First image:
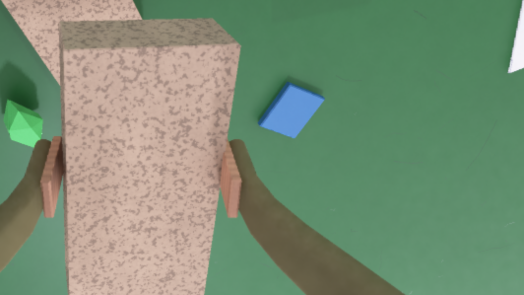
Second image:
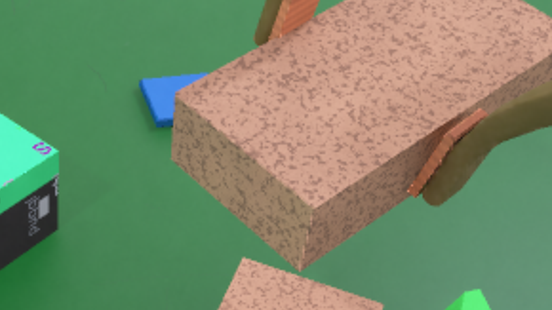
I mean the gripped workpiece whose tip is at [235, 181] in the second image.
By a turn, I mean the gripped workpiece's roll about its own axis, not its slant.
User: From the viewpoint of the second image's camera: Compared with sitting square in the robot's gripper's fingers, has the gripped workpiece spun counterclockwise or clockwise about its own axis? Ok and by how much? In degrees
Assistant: counterclockwise, 11°
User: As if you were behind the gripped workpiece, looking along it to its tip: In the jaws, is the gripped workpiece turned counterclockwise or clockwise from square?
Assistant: clockwise
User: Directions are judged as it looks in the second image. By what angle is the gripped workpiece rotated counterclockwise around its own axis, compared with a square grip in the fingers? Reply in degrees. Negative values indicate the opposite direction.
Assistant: 11
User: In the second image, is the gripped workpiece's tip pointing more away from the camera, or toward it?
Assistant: toward
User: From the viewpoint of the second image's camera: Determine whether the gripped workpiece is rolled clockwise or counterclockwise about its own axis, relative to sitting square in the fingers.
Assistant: counterclockwise
